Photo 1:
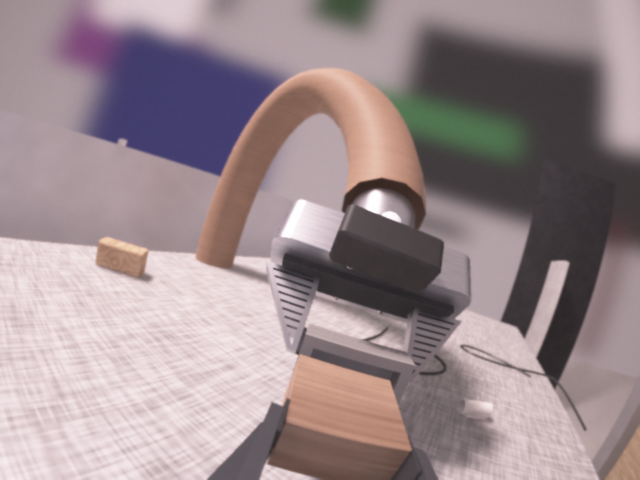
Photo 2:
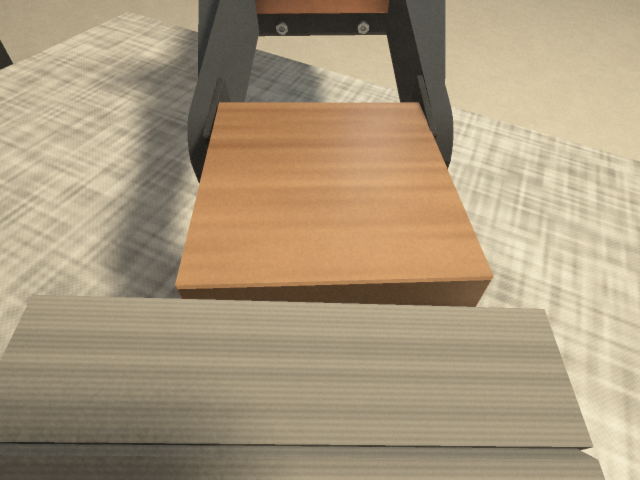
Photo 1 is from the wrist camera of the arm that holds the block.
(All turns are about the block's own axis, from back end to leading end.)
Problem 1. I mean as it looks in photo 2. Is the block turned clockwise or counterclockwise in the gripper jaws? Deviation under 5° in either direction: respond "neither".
neither
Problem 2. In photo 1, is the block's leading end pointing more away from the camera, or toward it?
Away
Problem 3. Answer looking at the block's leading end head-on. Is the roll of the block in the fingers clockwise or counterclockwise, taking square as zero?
Clockwise
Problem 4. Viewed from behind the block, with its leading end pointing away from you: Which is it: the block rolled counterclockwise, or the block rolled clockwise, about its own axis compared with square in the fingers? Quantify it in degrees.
2° counterclockwise
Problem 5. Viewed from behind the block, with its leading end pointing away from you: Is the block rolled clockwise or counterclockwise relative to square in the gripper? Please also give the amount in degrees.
2° counterclockwise
